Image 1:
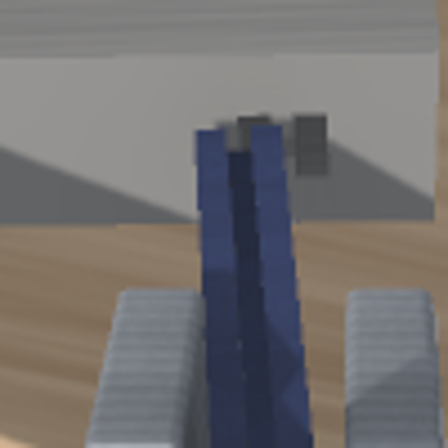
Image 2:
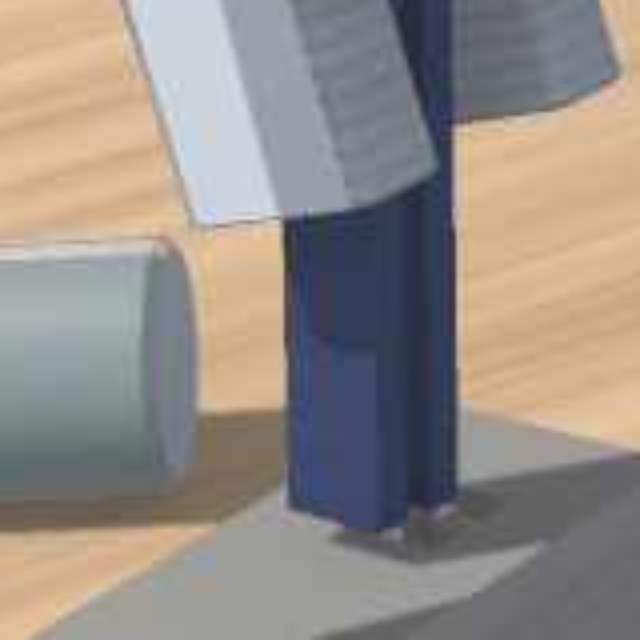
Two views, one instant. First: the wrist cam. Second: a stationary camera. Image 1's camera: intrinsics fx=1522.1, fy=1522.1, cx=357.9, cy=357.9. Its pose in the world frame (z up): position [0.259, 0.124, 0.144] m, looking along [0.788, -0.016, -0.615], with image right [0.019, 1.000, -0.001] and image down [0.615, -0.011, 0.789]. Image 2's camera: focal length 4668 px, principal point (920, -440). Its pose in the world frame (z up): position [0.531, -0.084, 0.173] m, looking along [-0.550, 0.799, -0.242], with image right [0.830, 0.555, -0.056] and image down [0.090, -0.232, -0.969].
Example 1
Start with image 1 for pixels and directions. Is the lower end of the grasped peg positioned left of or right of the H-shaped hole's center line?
left
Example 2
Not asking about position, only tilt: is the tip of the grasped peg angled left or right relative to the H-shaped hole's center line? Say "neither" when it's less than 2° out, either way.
left
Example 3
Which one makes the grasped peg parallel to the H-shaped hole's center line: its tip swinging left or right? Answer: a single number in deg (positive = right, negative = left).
6
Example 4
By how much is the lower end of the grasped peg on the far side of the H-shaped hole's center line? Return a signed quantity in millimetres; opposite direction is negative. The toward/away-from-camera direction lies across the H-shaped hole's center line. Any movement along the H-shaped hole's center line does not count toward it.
-0.4
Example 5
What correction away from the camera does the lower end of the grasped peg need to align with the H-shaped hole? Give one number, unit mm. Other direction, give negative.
0.4
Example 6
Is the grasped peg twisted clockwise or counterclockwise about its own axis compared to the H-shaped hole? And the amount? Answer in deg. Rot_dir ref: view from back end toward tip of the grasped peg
1° clockwise
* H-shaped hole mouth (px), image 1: (284, 147)
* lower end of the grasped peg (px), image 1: (240, 157)
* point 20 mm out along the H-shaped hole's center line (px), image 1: (276, 324)
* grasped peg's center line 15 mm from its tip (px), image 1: (250, 288)
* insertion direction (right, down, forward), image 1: [0.00, -0.79, 0.61]
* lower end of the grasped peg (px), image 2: (373, 505)
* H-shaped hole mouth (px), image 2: (425, 513)
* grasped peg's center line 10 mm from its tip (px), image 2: (371, 348)
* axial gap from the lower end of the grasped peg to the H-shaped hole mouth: 1.9 mm
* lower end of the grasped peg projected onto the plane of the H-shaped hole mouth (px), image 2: (376, 534)
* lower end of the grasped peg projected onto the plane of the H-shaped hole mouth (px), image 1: (241, 141)
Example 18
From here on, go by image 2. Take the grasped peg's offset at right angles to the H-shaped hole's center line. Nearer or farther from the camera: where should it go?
farther
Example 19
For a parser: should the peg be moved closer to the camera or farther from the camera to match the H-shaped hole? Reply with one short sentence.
It should be moved farther from the camera.
